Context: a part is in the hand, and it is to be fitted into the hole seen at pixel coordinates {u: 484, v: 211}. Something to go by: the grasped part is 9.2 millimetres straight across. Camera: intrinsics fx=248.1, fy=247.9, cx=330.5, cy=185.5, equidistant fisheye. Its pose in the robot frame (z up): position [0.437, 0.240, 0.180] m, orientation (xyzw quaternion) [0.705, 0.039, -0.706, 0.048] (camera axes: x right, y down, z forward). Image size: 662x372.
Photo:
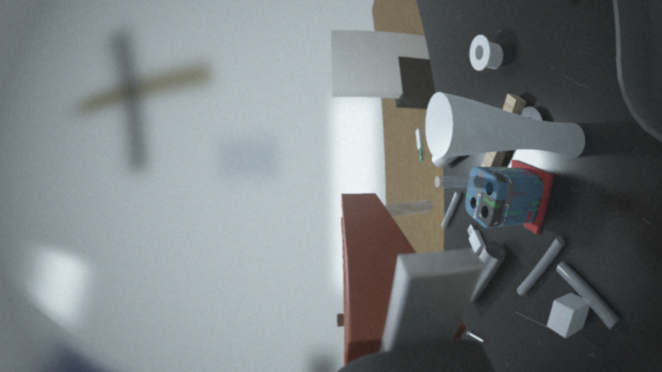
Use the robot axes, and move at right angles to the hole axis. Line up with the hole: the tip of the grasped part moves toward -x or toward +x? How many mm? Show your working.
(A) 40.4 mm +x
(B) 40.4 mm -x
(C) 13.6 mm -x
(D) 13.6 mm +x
Move toward the bottom of the picture ≈ 7.1 mm, along [0.23, -0.97, 0.00]
Move away from the viewer ≈ -12.3 mm, along [-0.97, -0.23, 0.00]
x: 7.1 × 0.23 + -12.3 × -0.97 = 13.6 mm
Final answer: D
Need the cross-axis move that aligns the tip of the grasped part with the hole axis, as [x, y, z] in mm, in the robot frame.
[13.6, -4.1, 0.0]
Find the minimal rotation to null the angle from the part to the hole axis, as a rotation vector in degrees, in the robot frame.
[0, -20, 0]
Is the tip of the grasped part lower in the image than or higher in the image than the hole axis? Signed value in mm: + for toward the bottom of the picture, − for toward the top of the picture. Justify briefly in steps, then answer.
Leading end at [429, 205], hole at [484, 211]
Gap along the axis ≈ 45.2 mm
Pushed straight in, it lands at [476, 203]
Its miss has a component of 8.6 px toward the top of the picture
Scale that way ≈ 1.22 px/mm
Offset = 8.6 / 1.22 = 7.0 mm
Final answer: -7.0
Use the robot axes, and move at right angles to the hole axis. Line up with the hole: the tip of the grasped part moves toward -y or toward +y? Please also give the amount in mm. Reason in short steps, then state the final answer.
Move toward the bottom of the picture ≈ 7.1 mm, along [0.23, -0.97, 0.00]
Move away from the viewer ≈ -12.3 mm, along [-0.97, -0.23, 0.00]
y: 7.1 × -0.97 + -12.3 × -0.23 = -4.1 mm
Final answer: -y, 4.1 mm
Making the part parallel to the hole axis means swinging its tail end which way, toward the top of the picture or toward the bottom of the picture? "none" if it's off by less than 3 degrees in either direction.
up
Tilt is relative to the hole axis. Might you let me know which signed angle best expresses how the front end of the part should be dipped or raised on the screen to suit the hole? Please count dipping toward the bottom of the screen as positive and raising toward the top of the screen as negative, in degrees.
+4°
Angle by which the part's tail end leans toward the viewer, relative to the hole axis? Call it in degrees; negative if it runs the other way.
20
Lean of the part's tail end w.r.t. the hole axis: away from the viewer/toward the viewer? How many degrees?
toward, 20 degrees
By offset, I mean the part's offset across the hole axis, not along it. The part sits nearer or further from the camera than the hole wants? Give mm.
Further, 12.3 mm.
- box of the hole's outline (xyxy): [481, 205, 488, 218]
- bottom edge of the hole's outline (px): [485, 218]
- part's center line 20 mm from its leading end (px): [409, 208]
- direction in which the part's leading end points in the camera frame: [0.94, -0.05, 0.34]
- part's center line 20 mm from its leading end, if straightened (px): [405, 206]
